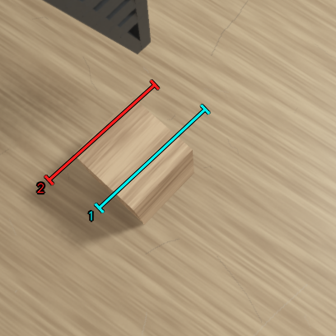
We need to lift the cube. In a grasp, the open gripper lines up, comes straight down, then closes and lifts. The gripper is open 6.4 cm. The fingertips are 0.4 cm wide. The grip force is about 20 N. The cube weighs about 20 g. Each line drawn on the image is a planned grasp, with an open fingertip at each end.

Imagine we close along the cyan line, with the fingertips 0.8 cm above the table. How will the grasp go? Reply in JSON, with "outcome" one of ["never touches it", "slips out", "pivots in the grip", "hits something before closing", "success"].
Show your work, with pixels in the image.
Open fingertips: (99, 208) and (205, 109)
Way in: clear.
The fingers overlap it by 2.4 cm from their tips.
Width at the pads: 3.2 cm
Once gripped, the pads press on it head-on.
Weight: about 20 g
Center of mass: (138, 164), 0.0 cm horizontally from the middle of where it's gripped
The pads can hold that.
Answer: {"outcome": "success"}
